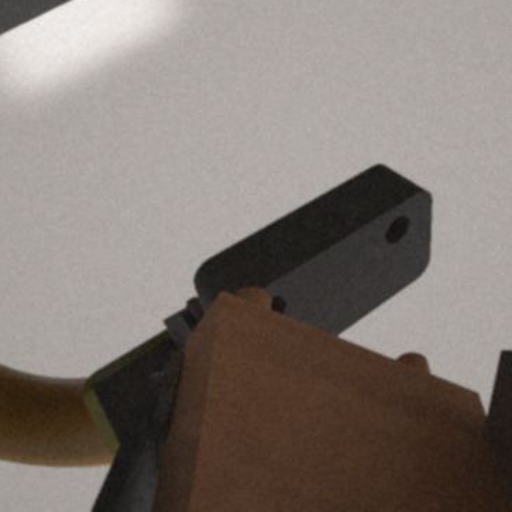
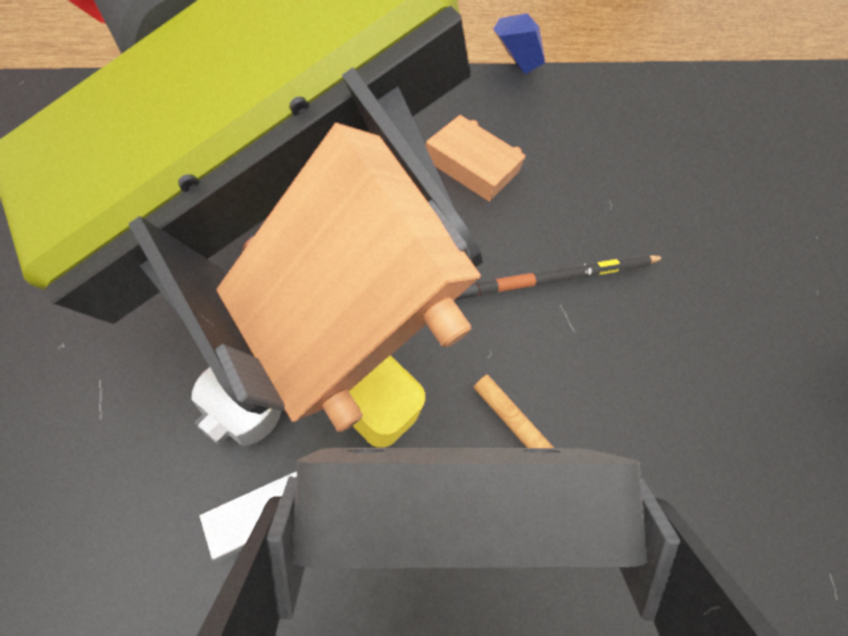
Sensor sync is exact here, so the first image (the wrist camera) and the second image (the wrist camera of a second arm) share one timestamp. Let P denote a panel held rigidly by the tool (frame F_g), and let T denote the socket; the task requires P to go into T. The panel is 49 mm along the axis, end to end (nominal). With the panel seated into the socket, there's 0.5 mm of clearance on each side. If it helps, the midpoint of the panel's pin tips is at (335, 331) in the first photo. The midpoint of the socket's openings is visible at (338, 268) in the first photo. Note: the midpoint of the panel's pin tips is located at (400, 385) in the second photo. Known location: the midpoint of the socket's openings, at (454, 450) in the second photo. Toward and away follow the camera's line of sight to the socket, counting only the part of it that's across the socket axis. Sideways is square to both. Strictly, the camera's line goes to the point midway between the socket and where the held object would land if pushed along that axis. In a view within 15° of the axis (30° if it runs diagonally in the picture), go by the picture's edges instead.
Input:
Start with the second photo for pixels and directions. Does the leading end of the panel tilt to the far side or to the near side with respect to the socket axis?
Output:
near side

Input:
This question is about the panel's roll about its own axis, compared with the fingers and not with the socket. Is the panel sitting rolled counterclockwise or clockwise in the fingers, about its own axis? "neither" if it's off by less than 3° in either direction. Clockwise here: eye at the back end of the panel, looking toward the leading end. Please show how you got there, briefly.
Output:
Across its leading end, its midline runs from (343, 431) to (470, 329)
Square in the fingers, that would run from (317, 441) to (483, 328)
So it's rolled about 30° clockwise
Answer: clockwise

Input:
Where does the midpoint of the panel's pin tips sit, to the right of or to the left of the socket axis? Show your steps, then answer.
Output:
Leading end at (400, 385), socket at (454, 450)
Gap along the axis ≈ 13.9 mm
Pushed straight in, it lands at (399, 450)
Its miss has a component of 55.1 px left
Scale that way ≈ 4.64 px/mm
Offset = 55.1 / 4.64 = 11.9 mm
Answer: left

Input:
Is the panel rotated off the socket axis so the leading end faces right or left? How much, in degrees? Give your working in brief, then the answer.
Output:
Leading end at (400, 385)
30 mm back along its center line: (331, 278)
If it were straight, that would be at (401, 256)
The difference has a component of 70.7 px left
At about 4.26 px/mm, that's 70.7 / 4.26 = 16.6 mm
Its back end leans asin(16.6 / 30) = 34° that way, so its leading end points right
Answer: right, 34°

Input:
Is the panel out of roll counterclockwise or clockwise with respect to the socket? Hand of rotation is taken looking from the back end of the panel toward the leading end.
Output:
clockwise

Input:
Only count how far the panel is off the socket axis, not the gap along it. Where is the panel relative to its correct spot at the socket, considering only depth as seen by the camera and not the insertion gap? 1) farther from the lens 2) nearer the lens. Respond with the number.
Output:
1

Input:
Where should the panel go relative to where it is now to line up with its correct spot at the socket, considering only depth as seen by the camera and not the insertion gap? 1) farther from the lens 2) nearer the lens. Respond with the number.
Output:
2

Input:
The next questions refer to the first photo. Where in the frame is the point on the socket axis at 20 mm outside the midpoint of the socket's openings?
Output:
(399, 323)

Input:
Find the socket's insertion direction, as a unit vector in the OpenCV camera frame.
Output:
[-0.56, -0.43, 0.71]

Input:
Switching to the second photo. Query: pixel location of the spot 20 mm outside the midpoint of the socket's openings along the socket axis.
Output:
(453, 357)

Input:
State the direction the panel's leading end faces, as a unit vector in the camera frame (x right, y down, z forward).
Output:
[0.55, 0.81, -0.21]

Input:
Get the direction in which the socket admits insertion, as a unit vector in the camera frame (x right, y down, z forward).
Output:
[0.00, 0.98, -0.19]

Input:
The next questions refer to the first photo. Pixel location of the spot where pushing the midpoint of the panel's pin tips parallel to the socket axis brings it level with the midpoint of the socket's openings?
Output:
(295, 290)
